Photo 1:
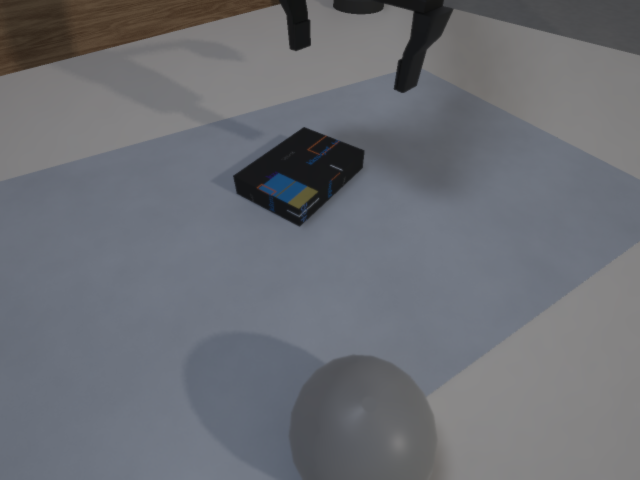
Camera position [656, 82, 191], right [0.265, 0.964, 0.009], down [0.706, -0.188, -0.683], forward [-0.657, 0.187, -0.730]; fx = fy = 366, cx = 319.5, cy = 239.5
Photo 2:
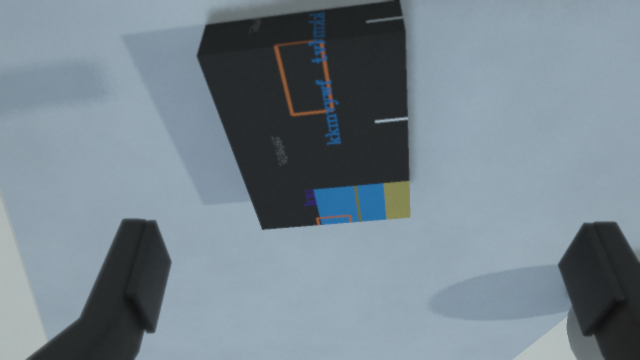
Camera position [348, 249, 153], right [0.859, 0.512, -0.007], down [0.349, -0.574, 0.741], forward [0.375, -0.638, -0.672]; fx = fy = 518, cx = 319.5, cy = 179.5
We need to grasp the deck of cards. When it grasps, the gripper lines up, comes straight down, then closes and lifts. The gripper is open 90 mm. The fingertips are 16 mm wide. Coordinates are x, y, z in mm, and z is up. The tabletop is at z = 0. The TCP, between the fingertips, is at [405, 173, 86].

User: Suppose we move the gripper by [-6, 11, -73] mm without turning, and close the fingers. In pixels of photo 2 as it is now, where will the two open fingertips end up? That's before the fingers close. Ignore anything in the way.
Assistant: [208, 16] and [508, 17]

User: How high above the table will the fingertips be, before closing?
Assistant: 13 mm

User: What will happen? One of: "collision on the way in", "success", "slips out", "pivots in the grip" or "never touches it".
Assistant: slips out
